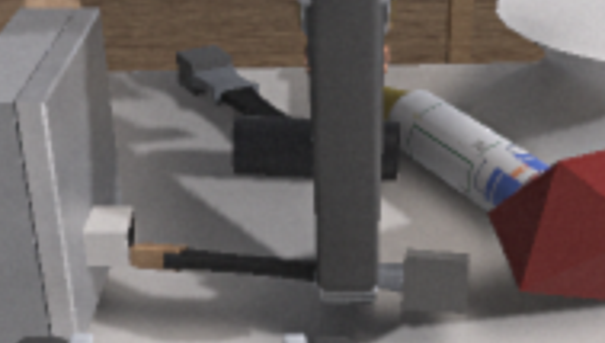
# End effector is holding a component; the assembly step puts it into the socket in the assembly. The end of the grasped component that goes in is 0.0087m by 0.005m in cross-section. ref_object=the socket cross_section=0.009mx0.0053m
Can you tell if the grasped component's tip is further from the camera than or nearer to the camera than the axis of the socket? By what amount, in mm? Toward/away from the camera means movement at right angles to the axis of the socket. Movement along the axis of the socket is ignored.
Can't tell exactly from this view: probably between 5.0 mm nearer and 11.0 mm further. A closer look or another angle would help.

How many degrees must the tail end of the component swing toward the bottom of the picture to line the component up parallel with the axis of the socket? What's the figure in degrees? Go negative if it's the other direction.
-5

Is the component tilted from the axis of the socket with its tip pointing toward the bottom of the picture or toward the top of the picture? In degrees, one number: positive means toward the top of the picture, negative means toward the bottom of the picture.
5

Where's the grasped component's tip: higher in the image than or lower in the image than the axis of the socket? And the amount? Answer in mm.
lower, 4.1 mm

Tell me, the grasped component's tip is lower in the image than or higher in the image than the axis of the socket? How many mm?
lower, 4.1 mm

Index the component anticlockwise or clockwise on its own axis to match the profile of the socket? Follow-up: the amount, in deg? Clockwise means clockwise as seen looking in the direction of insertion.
Unclear from this view: probably between 3° clockwise and 35° anticlockwise. A closer look or another angle would help.
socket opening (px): (131, 235)
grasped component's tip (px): (134, 254)
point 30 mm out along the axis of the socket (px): (270, 235)

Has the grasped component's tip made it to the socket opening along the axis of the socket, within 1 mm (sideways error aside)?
yes
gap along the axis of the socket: 0.5 mm
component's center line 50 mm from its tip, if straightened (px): (366, 254)
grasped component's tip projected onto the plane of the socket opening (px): (131, 254)
